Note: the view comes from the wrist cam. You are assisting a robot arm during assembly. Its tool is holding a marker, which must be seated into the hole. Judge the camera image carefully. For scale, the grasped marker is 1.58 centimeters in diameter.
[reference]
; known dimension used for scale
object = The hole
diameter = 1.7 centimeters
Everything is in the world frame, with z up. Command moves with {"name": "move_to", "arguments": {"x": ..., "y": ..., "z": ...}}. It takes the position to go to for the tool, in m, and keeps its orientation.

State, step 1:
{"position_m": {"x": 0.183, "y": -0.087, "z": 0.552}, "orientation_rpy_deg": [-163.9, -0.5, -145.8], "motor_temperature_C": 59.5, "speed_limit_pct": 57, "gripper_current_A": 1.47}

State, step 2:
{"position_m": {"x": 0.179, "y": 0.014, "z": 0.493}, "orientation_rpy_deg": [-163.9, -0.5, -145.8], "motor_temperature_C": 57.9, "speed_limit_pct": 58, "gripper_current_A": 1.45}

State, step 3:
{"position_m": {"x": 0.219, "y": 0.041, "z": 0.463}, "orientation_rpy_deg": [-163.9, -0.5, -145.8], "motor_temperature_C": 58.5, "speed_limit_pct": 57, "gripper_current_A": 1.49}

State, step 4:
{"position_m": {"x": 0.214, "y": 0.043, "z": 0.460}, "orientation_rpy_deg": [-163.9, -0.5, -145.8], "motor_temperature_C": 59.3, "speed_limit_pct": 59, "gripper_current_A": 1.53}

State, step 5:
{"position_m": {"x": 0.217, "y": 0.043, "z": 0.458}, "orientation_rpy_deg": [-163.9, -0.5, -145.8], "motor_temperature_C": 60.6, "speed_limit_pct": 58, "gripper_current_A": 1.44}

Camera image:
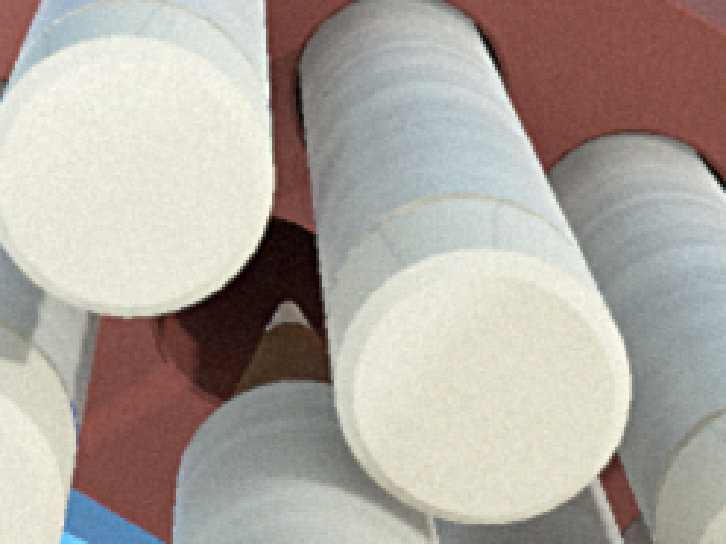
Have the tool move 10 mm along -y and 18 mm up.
{"name": "move_to", "arguments": {"x": 0.217, "y": 0.033, "z": 0.476}}
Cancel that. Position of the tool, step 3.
{"x": 0.219, "y": 0.041, "z": 0.463}
